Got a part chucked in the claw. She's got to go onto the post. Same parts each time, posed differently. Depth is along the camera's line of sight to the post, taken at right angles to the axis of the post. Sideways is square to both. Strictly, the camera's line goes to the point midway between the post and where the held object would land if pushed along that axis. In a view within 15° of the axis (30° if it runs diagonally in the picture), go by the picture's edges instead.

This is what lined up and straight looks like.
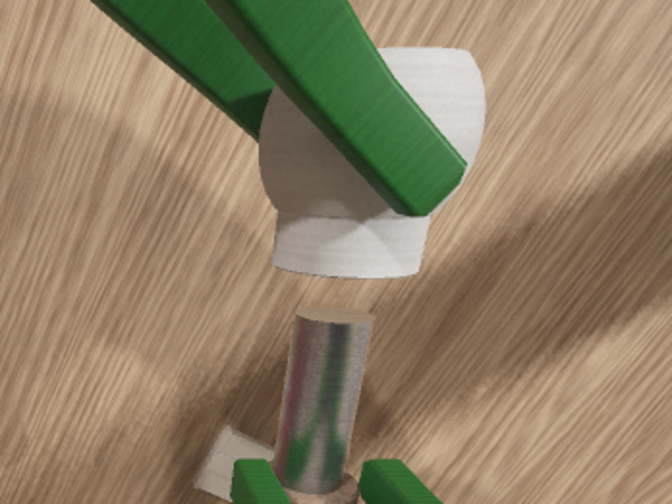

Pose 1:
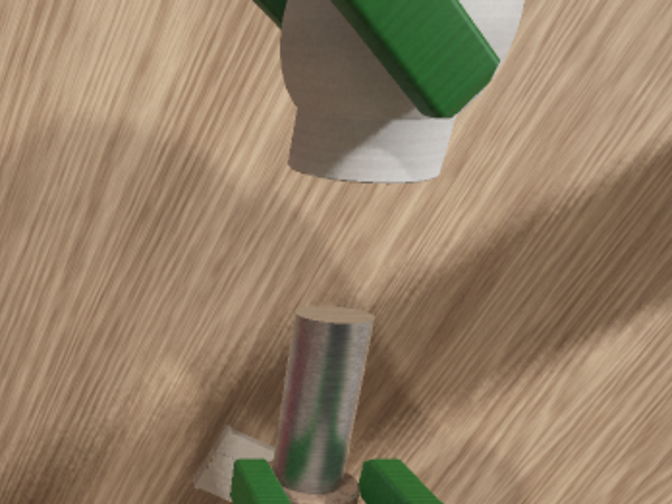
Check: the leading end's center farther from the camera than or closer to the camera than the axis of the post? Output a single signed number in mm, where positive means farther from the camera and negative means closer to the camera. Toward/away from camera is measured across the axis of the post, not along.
4
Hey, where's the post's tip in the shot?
(334, 314)

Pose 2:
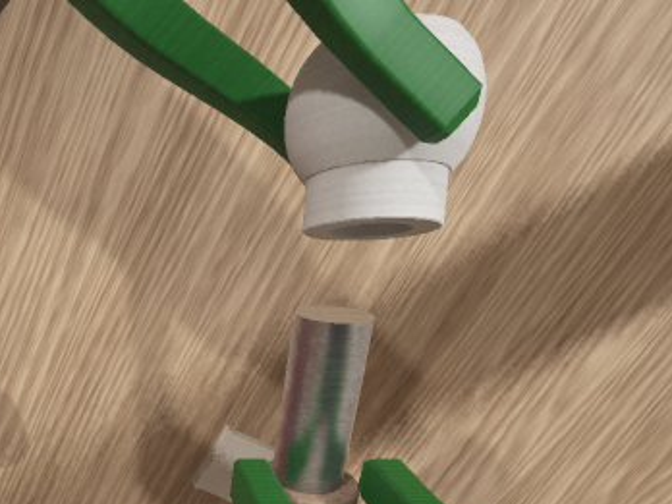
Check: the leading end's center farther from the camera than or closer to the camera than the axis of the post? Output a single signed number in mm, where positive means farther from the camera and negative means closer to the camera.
15
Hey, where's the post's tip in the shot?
(334, 314)

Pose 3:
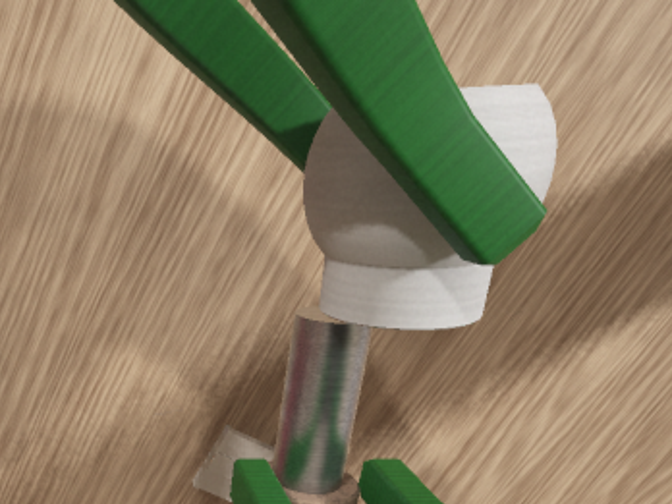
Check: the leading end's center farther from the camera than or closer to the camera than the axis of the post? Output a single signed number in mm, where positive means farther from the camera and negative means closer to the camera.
-8
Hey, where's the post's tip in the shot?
(334, 314)

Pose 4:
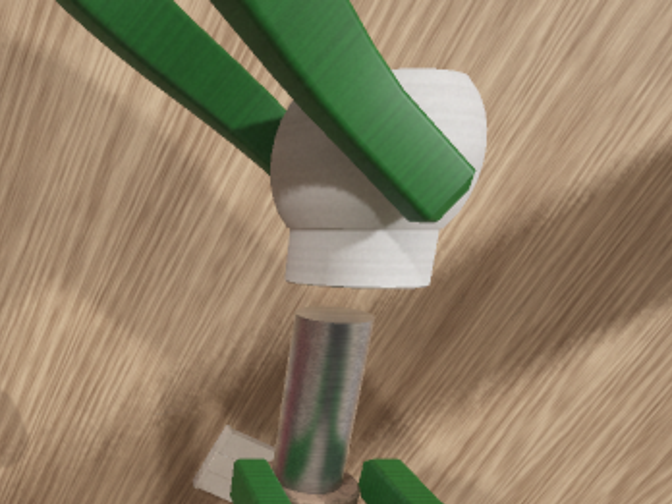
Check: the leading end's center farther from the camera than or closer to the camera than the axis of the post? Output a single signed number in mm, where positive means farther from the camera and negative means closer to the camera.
4
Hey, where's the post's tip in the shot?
(334, 314)

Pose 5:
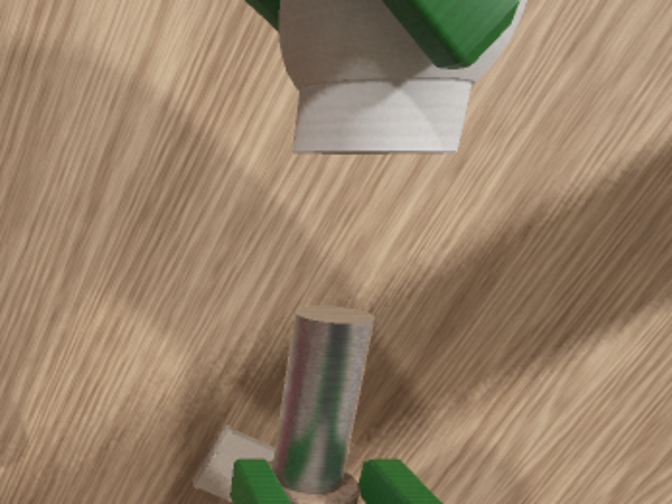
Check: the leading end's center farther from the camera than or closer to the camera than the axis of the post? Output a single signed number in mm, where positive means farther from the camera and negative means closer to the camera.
-3
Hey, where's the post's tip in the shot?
(334, 314)

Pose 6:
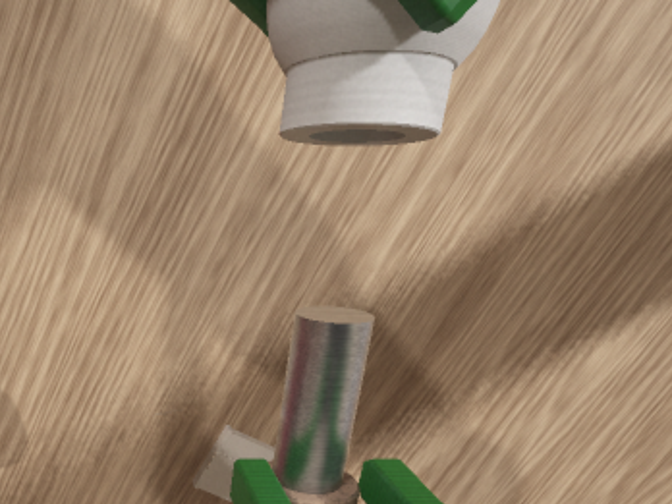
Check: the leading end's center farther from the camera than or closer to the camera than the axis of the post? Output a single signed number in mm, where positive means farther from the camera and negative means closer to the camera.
-1
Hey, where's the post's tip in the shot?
(334, 314)

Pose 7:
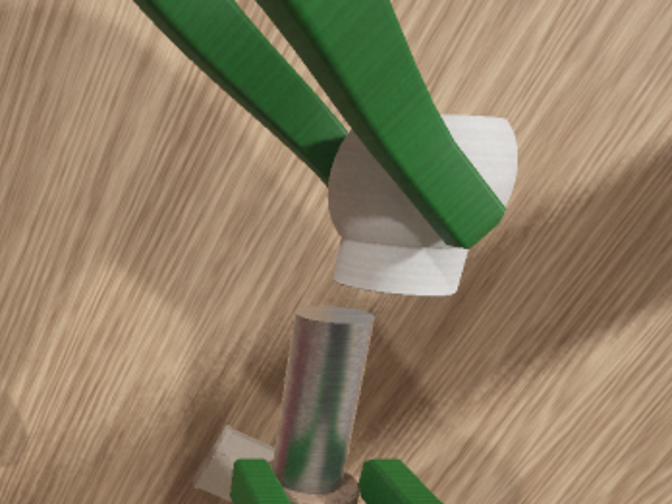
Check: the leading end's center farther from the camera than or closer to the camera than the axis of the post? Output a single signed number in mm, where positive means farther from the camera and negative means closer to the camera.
31
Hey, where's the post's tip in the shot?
(334, 314)
